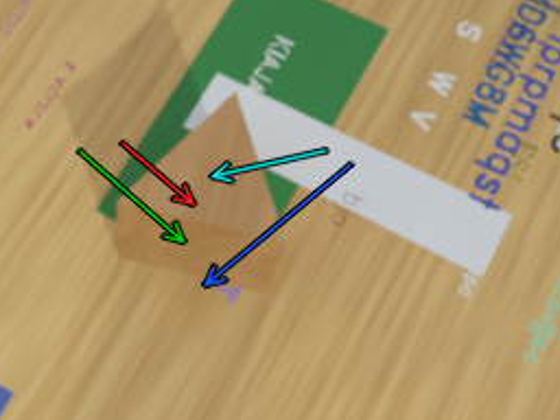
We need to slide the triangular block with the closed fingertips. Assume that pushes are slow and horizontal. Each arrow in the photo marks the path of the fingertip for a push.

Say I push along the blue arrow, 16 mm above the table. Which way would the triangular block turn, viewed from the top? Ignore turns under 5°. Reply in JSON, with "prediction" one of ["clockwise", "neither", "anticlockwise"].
{"prediction": "clockwise"}
